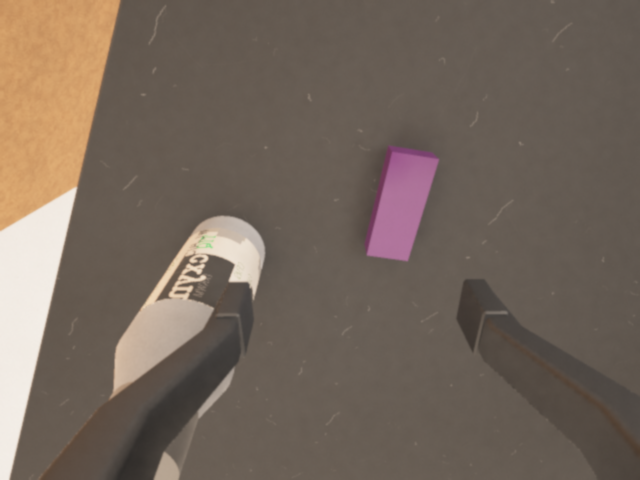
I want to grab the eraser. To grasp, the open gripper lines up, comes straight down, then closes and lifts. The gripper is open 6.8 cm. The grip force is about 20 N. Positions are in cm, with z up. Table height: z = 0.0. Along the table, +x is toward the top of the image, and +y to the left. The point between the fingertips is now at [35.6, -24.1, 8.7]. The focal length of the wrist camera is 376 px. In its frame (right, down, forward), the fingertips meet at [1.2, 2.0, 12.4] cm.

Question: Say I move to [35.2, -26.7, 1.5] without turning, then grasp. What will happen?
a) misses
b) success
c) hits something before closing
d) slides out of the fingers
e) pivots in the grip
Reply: a

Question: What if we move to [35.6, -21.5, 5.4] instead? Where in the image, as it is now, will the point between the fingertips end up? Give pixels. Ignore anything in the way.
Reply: [287, 251]

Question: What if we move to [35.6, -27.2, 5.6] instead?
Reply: [426, 255]

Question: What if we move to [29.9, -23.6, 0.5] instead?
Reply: [332, 295]

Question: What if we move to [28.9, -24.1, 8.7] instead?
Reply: [348, 432]
